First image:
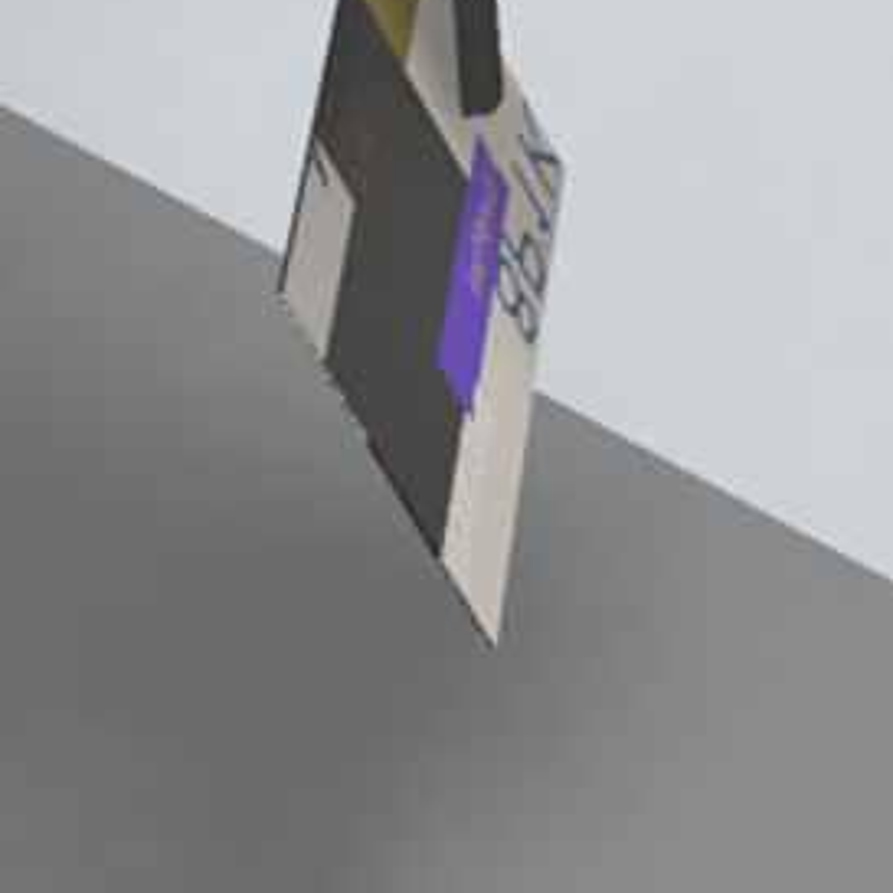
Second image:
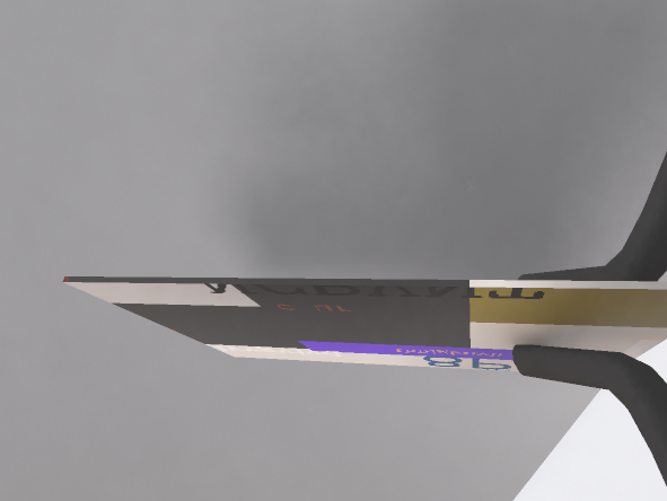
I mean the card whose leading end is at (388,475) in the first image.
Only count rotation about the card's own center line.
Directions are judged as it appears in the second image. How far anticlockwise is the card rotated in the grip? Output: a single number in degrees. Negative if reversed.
-15
